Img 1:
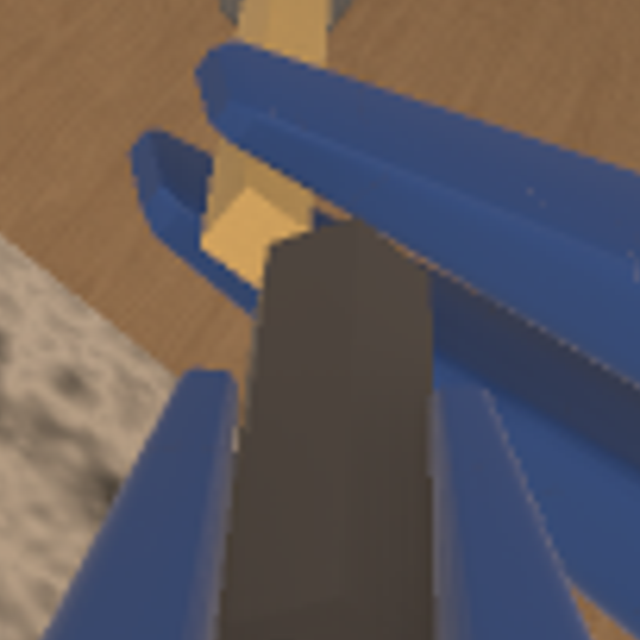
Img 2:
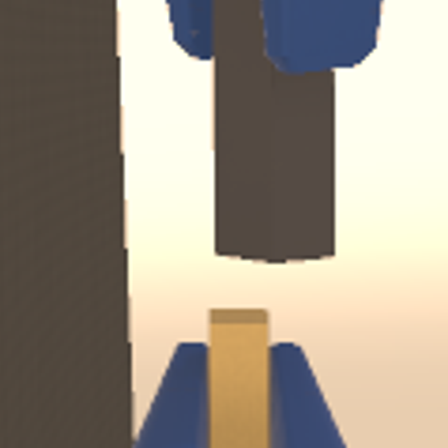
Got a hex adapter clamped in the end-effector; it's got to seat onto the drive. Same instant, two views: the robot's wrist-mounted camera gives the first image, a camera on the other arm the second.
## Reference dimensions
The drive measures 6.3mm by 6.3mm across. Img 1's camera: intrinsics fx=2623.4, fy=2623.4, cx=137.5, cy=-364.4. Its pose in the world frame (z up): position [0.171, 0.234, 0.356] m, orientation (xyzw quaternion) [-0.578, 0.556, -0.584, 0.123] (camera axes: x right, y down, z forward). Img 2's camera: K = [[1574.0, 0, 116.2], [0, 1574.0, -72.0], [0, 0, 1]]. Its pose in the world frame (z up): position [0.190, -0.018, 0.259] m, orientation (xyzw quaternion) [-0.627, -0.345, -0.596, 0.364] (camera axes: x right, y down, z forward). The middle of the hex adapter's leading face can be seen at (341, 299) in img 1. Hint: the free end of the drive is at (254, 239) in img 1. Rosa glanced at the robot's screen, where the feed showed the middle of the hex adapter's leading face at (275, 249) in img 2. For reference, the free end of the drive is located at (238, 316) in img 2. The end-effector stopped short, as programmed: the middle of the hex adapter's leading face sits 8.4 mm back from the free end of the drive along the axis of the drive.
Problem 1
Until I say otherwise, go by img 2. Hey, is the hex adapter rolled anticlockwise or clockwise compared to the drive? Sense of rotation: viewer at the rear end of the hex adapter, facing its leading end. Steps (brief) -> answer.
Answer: Across its leading end, its midline runs from (218, 255) to (331, 244)
Matched to the drive, that would run from (211, 248) to (339, 250)
So it's rolled about 26° anticlockwise
Answer: anticlockwise
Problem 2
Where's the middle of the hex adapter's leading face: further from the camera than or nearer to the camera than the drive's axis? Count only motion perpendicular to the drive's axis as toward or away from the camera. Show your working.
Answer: Img 2: leading end at (275, 249), drive at (238, 316)
Img 1: leading end at (341, 299), drive at (254, 239)
Let g be the gap along the axis, d the offset away from img 2's camera, and s the offset to the right in img 2
s ≈ 3.9 mm
In img 2 it looks 6.7 mm out along the axis: 0.97 g + 0.25 d = 6.7
In img 1 it looks 6.9 mm across the axis (right is positive): -0.86 d + 0.51 s = 6.9
Solving: g = 8.4 mm, d = -5.7 mm
Answer: nearer
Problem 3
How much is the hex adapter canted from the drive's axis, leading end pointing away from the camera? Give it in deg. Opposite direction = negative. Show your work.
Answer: If it were straight, the hex adapter would be seen about 78° from end-on
It's seen about 78° from end-on
Its rear end leans 78 - 78 = 0°
Answer: 0
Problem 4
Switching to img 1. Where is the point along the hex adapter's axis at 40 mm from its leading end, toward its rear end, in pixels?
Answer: (322, 621)
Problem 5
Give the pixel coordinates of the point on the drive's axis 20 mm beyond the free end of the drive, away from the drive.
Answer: (237, 369)
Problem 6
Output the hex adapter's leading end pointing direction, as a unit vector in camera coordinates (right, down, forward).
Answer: [0.10, -0.23, 0.97]
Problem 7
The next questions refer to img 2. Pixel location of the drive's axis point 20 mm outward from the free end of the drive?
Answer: (237, 129)
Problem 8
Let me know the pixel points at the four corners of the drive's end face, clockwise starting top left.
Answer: (209, 308), (268, 309), (269, 324), (208, 323)
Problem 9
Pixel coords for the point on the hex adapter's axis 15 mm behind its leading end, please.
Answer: (274, 103)
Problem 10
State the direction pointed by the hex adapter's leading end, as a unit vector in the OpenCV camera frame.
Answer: [0.01, 1.00, 0.01]
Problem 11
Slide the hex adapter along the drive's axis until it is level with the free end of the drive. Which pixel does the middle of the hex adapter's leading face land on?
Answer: (276, 331)
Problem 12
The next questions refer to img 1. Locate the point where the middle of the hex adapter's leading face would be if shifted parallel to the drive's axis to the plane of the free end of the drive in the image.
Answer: (344, 247)
